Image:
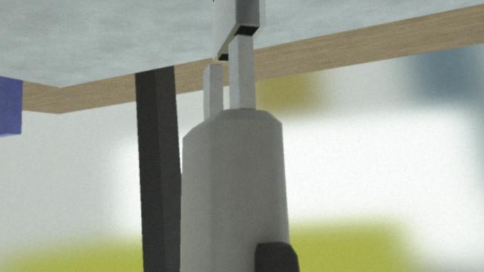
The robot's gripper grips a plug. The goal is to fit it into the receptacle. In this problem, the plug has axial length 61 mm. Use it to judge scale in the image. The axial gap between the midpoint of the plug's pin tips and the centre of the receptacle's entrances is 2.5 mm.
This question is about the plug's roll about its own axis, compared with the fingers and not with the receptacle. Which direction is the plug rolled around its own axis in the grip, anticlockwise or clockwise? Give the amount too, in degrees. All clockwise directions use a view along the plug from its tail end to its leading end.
anticlockwise, 1°

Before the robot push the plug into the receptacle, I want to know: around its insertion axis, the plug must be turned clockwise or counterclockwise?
Counterclockwise

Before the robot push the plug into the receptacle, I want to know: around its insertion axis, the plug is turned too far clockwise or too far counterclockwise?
Too far clockwise

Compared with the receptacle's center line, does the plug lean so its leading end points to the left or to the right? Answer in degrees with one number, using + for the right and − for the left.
-1

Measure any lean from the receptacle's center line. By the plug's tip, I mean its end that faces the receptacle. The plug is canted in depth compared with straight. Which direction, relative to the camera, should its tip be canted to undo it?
Toward the camera

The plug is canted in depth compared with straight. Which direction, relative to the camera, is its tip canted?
Away from the camera
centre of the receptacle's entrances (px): x=235, y=45
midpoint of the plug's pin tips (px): x=225, y=54
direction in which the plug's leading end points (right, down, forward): [-0.01, -0.96, 0.29]
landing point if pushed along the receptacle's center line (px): x=225, y=45
